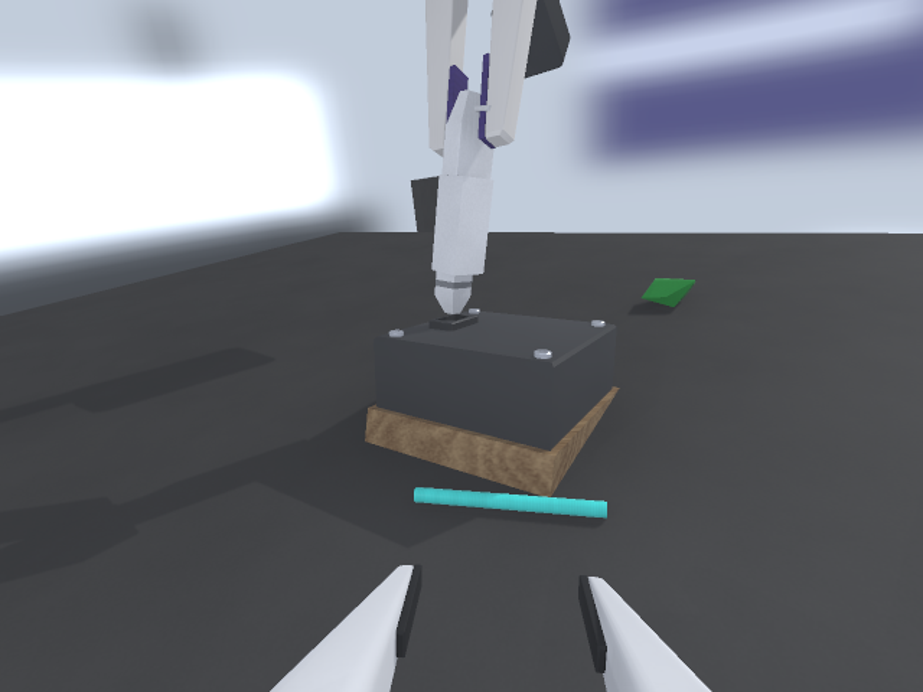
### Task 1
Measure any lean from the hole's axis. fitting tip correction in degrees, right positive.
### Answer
6
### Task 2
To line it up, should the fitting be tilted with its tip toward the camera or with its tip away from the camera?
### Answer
Tilt it 4° with its tip toward the camera.
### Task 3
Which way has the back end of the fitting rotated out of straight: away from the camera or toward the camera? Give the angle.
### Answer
Toward the camera, 4°
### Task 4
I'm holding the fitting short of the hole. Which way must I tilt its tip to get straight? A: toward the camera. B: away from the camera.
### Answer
A
